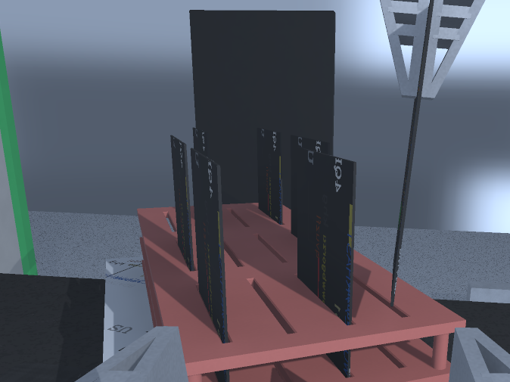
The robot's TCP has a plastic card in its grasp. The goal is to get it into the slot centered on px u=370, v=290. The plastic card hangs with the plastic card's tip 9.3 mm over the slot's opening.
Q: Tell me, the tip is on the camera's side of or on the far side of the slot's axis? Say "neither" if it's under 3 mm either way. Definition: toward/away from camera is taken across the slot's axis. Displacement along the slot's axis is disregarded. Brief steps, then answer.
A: Tip at [393, 281], slot at [370, 290]
Gap along the axis ≈ 9.3 mm
Pushed straight in, it lands at [391, 306]
Its miss has a component of 14.8 px towards the camera
Scale that way ≈ 0.95 px/mm
Offset = 14.8 / 0.95 = 15.6 mm
=> camera's side

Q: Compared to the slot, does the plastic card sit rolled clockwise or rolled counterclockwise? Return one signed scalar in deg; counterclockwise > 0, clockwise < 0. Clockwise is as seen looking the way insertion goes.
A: -29

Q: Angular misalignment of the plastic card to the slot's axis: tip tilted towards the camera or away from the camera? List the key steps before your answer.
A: If it were straight, the plastic card would be seen about 71° from end-on
It's seen about 73° from end-on
Its top leans 73 - 71 = 2° away from the camera, so its tip points towards the camera
=> towards

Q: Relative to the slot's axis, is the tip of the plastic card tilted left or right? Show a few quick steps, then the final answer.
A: Tip at [393, 281]
50 mm back along its center line: [412, 134]
If it were straight, that would be at [401, 133]
The difference has a component of 11.4 px right
At about 3.13 px/mm, that's 11.4 / 3.13 = 3.6 mm
Its top leans asin(3.6 / 50) = 4° that way, so its tip points left
=> left
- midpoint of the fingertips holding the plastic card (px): [417, 97]
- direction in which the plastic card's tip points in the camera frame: [-0.10, 0.96, 0.27]
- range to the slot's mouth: 20.4 cm
